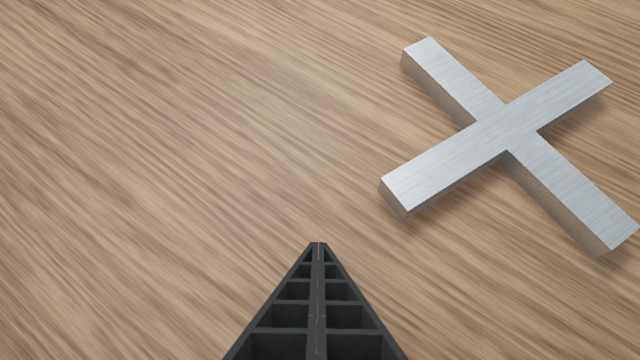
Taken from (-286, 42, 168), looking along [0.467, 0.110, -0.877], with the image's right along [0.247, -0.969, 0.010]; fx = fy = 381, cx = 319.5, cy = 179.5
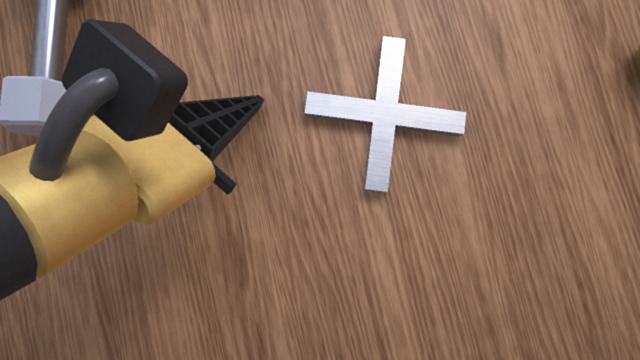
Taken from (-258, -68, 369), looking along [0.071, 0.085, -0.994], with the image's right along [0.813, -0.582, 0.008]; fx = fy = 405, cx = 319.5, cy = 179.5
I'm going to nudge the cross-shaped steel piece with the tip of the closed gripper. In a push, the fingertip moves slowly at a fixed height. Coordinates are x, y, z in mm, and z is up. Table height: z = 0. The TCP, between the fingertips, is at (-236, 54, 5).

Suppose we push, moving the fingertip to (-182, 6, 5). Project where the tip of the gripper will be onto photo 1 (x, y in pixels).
(439, 176)

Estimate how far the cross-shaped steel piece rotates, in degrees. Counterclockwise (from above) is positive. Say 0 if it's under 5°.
0
